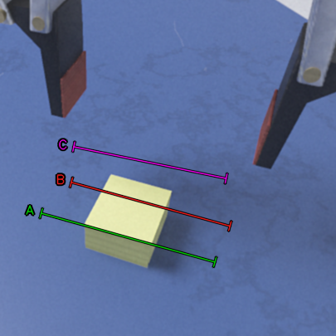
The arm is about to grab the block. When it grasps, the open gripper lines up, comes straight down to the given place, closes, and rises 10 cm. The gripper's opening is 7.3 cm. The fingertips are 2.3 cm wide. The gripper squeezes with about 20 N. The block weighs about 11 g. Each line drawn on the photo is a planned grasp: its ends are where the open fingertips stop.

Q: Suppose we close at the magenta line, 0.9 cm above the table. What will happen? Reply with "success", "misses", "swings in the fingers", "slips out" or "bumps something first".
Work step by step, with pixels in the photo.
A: Open fingertips: (73, 146) and (226, 178)
Way in: clear.
Between the pads: nothing. They close 0.8 cm to the side of it.
Answer: misses
